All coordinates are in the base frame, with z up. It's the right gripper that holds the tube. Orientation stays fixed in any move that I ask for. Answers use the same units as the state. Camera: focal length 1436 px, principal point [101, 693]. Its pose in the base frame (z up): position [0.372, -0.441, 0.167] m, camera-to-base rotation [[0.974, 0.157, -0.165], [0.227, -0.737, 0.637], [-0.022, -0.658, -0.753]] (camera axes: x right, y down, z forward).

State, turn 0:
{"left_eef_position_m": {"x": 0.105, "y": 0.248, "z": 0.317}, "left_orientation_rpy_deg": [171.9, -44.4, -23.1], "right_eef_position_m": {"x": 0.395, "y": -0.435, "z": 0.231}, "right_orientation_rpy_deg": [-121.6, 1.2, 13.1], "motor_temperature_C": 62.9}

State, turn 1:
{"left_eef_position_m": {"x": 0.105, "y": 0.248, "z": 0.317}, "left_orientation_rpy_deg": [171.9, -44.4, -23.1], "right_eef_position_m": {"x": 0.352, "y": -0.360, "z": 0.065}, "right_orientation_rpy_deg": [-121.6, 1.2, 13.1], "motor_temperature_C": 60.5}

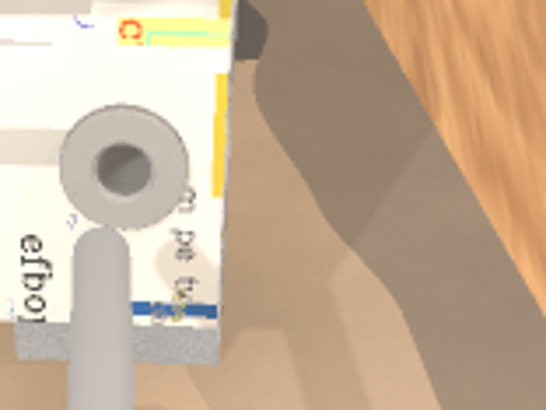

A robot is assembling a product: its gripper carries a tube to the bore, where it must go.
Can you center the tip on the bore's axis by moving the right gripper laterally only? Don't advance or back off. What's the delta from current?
{"x": 0.001, "y": 0.000, "z": -0.001}

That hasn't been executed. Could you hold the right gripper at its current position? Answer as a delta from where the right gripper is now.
{"x": 0.000, "y": 0.000, "z": 0.000}
